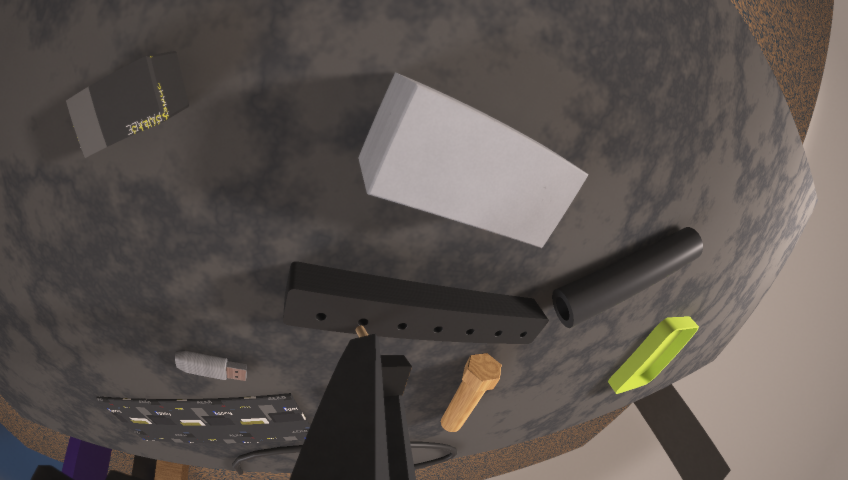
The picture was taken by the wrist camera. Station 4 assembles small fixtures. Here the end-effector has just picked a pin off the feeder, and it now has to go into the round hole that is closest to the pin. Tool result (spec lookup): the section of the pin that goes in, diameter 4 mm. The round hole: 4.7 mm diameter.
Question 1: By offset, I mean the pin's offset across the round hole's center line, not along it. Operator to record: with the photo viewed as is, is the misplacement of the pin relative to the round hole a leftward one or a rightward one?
Leftward

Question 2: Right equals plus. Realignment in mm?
1.8 mm

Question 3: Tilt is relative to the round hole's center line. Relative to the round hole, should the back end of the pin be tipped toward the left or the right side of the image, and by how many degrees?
Toward the left side, 11 degrees

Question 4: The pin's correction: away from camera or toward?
Toward the camera.

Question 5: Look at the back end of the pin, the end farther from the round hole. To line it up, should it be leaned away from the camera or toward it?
Away

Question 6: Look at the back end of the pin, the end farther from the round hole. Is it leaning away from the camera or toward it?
Toward it
